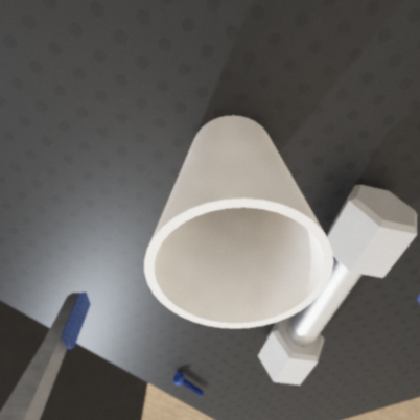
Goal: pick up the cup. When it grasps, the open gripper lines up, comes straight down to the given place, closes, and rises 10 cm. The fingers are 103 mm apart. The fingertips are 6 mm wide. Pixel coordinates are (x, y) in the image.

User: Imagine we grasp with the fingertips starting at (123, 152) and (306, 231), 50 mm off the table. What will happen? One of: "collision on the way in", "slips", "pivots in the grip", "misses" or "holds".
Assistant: holds
